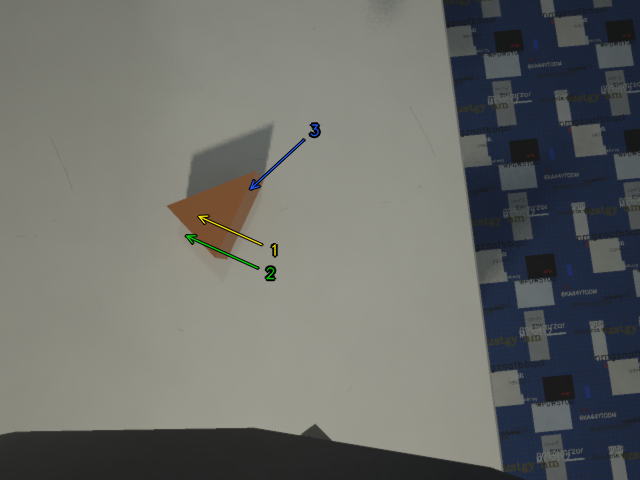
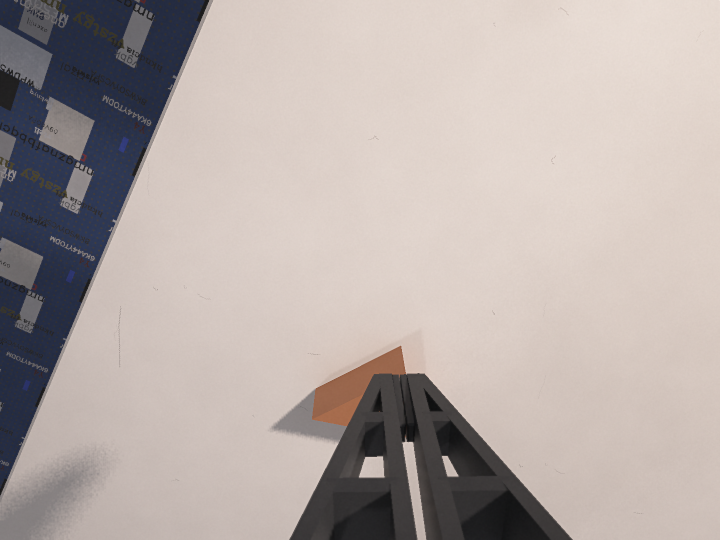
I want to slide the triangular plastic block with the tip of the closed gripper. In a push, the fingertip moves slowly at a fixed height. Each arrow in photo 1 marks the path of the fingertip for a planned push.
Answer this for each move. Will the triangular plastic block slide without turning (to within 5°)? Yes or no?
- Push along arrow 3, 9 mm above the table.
Yes
